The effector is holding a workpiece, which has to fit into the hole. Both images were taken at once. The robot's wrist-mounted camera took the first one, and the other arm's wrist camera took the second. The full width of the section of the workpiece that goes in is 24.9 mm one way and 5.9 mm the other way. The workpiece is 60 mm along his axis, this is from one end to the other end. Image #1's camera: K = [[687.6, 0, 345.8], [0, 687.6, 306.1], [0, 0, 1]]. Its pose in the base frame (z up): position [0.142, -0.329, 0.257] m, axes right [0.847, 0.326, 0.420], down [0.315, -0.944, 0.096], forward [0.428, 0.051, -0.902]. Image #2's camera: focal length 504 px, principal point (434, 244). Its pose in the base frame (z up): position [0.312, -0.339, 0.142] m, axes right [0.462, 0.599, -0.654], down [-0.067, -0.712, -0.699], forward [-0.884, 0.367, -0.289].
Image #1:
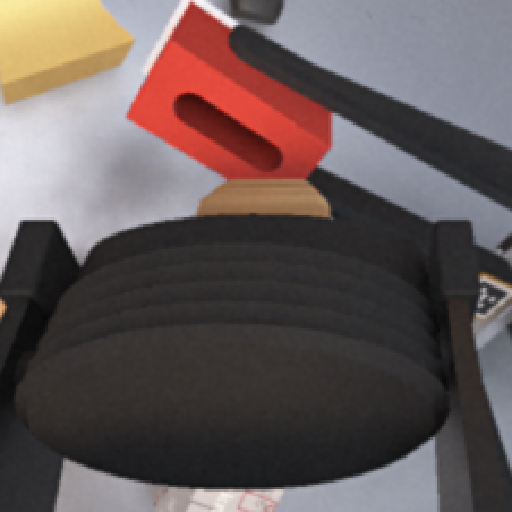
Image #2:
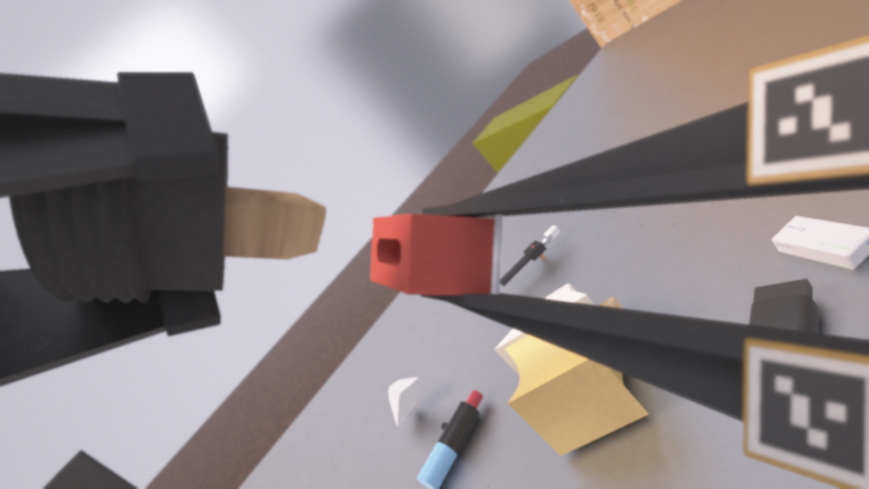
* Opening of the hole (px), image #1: (229, 133)
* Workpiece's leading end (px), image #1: (266, 188)
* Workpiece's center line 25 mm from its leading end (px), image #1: (255, 264)
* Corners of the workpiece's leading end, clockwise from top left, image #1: (221, 179), (309, 178), (310, 197), (224, 197)
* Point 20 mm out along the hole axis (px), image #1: (216, 181)
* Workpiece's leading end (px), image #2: (320, 230)
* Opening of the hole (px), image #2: (387, 251)
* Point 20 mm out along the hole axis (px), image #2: (319, 249)
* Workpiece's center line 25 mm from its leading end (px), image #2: (218, 223)
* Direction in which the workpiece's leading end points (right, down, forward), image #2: [0.93, 0.06, 0.36]
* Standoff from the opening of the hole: 21.1 mm
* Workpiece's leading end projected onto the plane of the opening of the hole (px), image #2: (396, 233)
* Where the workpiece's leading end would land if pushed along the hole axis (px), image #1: (274, 137)

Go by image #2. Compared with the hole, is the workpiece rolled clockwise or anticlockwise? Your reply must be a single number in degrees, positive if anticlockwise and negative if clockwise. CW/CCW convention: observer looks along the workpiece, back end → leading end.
37

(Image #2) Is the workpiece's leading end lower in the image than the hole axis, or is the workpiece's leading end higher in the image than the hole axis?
Higher

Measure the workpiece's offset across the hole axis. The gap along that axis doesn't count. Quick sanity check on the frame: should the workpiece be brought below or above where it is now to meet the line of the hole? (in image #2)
Below

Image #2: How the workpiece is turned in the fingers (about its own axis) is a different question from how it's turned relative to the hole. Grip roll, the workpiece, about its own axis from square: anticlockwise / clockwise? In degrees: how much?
0°

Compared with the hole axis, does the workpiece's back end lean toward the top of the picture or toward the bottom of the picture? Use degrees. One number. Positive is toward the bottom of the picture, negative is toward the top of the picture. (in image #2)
-1

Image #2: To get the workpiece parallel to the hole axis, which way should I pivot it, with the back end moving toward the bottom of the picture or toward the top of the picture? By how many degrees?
Down, 1°

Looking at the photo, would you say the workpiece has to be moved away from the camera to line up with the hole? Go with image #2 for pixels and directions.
Yes
